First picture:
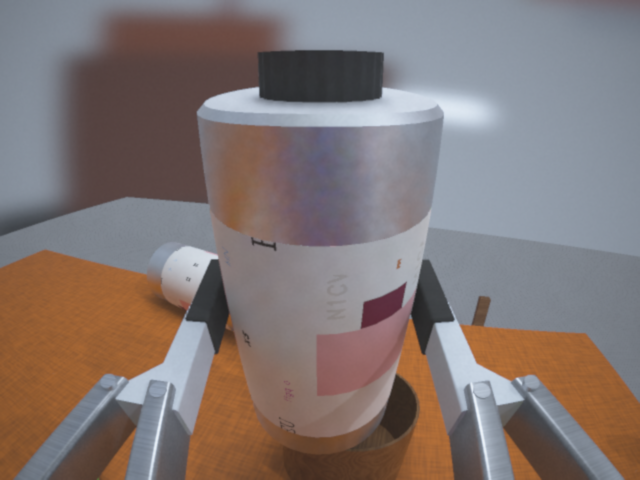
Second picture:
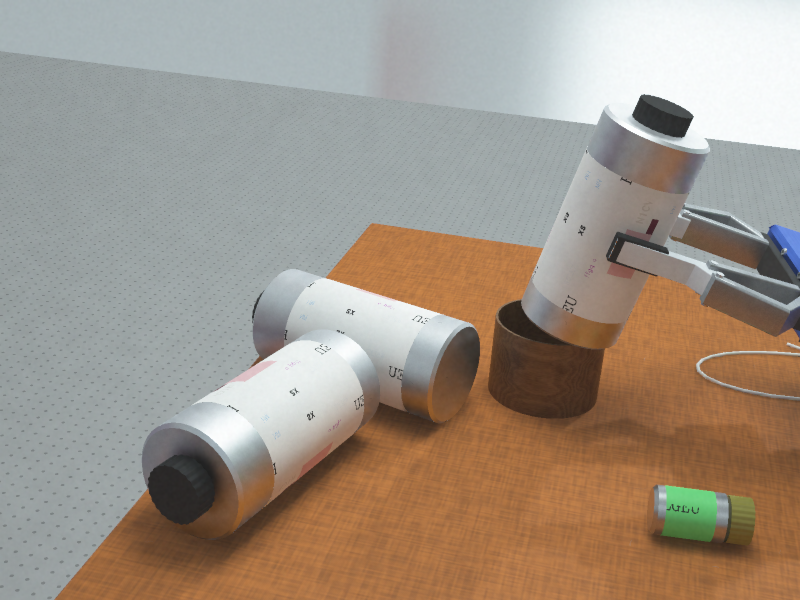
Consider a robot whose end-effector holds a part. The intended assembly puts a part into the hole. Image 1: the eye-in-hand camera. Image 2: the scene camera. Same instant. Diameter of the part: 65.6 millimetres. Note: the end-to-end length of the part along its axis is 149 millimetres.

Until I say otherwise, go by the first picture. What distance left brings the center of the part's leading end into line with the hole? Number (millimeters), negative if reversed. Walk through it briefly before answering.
Bottom at (319, 396), hole at (352, 398)
Gap along the axis ≈ 8.0 mm
Pushed straight in, it lands at (318, 407)
Its miss has a component of 31.9 px left
Scale that way ≈ 1.92 px/mm
Offset = 31.9 / 1.92 = 16.6 mm
=> -16.6

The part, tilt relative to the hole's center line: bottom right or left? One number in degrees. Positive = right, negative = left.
1

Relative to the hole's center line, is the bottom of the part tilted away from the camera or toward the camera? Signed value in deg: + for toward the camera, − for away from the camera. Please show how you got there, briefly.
If it were straight, the part would be seen about 47° from end-on
It's seen about 32° from end-on
Its rear end leans 47 - 32 = 15° toward the camera, so its bottom points away from the camera
=> -15

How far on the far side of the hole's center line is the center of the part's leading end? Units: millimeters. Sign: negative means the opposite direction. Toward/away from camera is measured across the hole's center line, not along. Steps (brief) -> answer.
The first picture: bottom at (319, 396), hole at (352, 398)
The second picture: bottom at (568, 321), hole at (551, 320)
Let g be the gap along the axis, d the offset away from the first picture's camera, and s the offset to the right in the first picture
s ≈ -16.6 mm
In the first picture it looks -1.6 mm out along the axis: 0.73 g + 0.68 d + 0.04 s = -1.6
In the second picture it looks 10.5 mm across the axis (right is positive): -1.0 d - 0.03 s = 10.5
Solving: g = 8.0 mm, d = -10.0 mm
=> -10.0
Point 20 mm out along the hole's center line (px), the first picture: (356, 370)
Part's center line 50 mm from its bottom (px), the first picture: (320, 329)
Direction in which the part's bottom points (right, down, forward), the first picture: [0.00, 0.85, 0.52]
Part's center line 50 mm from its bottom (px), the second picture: (599, 254)
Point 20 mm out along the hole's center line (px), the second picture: (555, 292)
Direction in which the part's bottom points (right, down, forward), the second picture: [-0.31, 0.84, 0.44]
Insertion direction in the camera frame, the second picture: [-0.07, 0.91, 0.40]
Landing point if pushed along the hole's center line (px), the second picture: (566, 333)

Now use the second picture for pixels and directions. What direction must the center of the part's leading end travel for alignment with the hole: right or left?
Left
